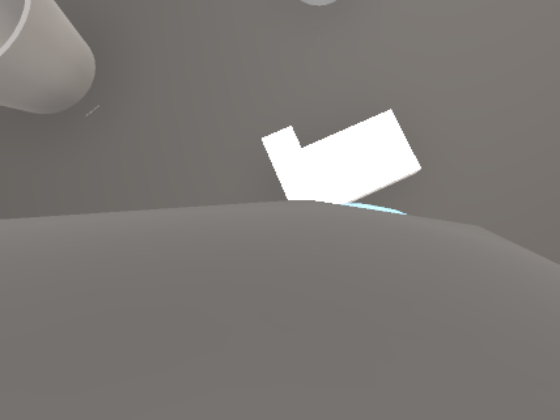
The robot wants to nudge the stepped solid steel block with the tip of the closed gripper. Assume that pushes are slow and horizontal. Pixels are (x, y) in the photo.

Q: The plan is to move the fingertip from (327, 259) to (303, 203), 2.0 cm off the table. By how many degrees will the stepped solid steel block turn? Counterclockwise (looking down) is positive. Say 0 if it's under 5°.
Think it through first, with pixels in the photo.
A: In the photo, it goes mostly up.
The center of mass is at (328, 171).
The push's line passes left of the center of mass.
Pushing up, left of the center of mass, turns it clockwise.
Answer: -18
